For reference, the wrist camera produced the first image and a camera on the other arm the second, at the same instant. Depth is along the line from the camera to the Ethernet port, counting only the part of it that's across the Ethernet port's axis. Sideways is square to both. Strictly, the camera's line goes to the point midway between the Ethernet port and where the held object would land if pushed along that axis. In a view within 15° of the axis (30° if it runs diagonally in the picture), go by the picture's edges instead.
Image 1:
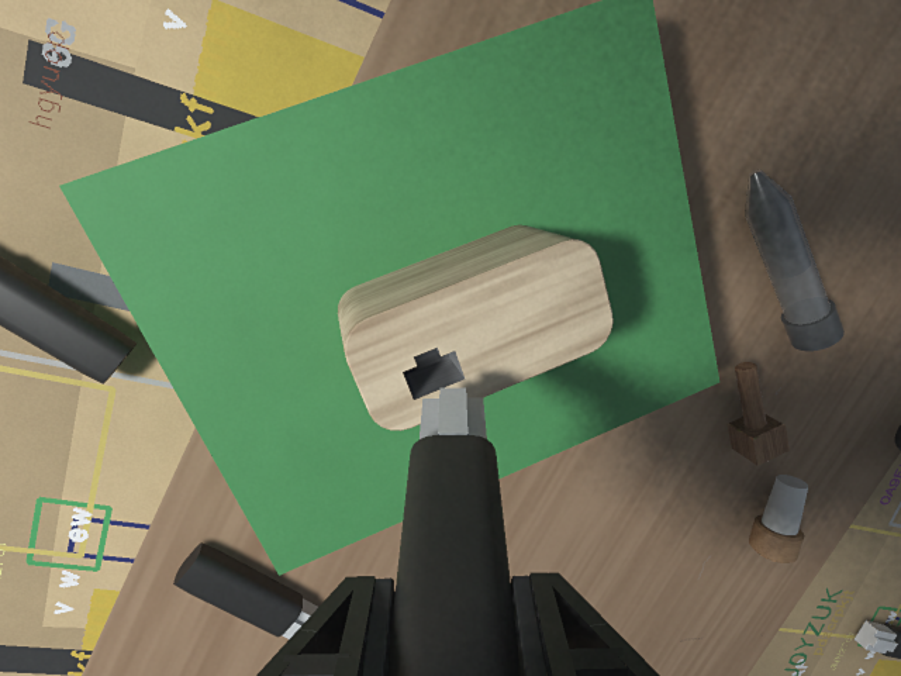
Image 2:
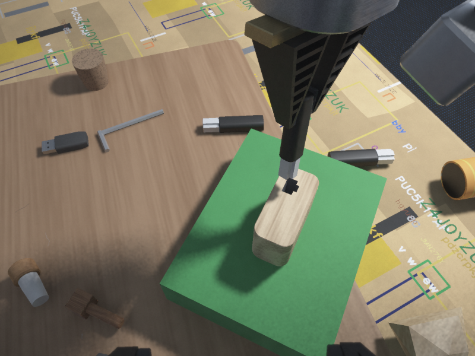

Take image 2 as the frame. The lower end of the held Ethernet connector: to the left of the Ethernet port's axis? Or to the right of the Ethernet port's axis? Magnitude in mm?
left, 3.0 mm
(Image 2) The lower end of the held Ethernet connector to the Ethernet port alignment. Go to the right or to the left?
right
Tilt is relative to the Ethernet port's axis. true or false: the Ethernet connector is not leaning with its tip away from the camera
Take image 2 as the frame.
true
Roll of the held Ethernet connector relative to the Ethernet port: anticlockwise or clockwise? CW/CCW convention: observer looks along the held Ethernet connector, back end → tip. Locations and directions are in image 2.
clockwise
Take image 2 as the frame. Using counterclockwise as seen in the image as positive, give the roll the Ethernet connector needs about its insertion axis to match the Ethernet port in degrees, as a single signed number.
17
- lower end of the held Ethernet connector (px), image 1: (453, 411)
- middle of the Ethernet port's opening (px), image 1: (434, 375)
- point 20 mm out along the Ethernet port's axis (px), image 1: (456, 413)
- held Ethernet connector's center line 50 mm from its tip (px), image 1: (453, 652)
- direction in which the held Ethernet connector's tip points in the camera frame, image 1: [0.00, -0.44, 0.90]
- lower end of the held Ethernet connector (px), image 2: (287, 173)
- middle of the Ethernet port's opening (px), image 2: (289, 186)
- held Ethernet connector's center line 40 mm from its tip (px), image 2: (297, 120)
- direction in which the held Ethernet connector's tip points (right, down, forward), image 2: [-0.05, 0.75, 0.65]
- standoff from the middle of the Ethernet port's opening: 12.9 mm
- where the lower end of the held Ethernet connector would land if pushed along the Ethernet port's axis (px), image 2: (285, 184)
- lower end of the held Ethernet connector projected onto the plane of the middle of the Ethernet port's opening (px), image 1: (439, 387)
